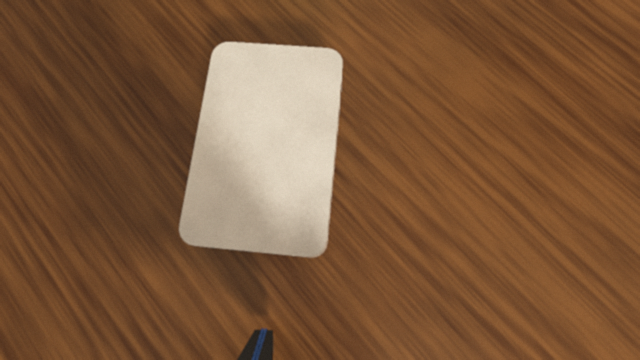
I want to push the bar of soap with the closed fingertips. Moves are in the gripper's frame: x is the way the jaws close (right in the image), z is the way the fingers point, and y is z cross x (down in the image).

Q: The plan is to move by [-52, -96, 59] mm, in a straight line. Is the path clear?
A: No

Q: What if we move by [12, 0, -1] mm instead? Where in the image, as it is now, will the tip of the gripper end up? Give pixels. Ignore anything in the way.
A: [298, 338]
